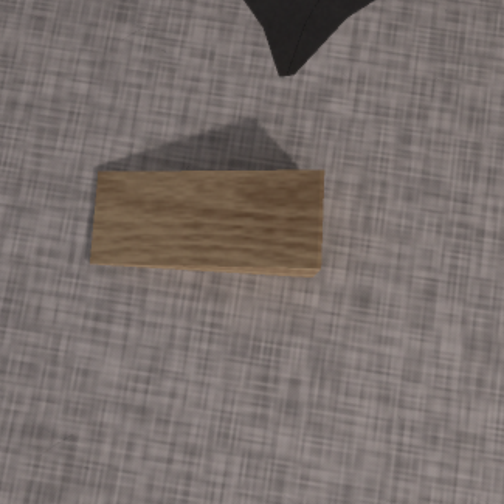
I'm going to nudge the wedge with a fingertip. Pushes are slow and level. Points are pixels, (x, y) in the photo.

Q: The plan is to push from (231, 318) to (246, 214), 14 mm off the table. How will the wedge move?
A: It slides, and turns counterclockwise by about 20° (seen from above).
